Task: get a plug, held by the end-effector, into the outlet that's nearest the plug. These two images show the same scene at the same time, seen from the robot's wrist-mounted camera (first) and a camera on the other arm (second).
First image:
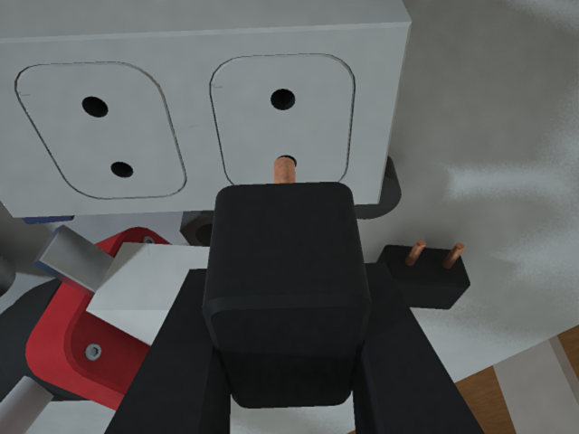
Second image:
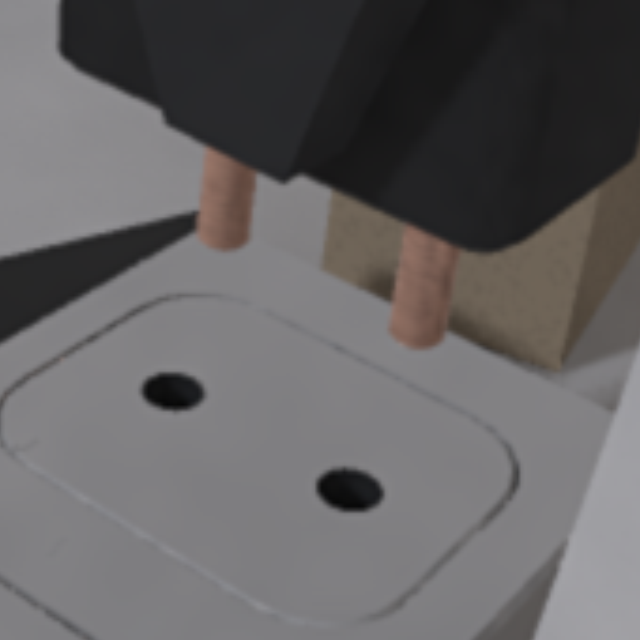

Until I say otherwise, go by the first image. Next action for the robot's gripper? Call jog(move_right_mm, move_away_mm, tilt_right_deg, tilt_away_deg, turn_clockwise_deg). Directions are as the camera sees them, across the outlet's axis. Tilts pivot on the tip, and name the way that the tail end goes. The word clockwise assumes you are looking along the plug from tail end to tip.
jog(0.2, -3.7, 0, 0, 0)
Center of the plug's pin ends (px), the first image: (285, 196)
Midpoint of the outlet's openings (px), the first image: (284, 133)
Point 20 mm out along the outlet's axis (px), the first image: (286, 192)
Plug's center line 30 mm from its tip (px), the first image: (288, 318)
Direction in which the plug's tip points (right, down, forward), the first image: [-0.03, -0.75, 0.67]
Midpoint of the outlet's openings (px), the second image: (258, 439)
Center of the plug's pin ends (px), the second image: (316, 287)
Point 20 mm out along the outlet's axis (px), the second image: (283, 240)
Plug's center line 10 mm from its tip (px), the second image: (331, 178)
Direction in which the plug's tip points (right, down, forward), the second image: [-0.12, 0.87, 0.48]
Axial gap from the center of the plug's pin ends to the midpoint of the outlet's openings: 17.5 mm
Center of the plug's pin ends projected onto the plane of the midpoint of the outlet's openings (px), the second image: (292, 460)
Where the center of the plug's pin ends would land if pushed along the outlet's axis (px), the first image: (284, 145)
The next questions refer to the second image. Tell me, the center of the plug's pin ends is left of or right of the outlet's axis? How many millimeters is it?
Right, 3.0 mm
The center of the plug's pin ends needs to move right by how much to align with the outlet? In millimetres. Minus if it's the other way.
-3.0
